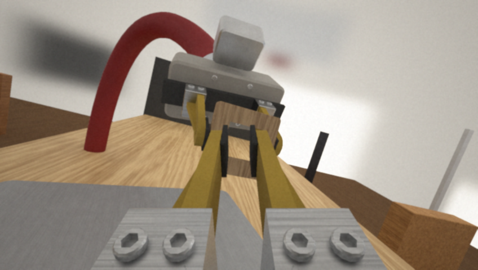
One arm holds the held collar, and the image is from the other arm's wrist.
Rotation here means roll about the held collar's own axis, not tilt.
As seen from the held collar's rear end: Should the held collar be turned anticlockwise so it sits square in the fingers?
No

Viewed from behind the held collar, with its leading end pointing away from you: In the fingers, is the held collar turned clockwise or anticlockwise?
Anticlockwise

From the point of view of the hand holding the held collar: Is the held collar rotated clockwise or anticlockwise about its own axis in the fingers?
Anticlockwise
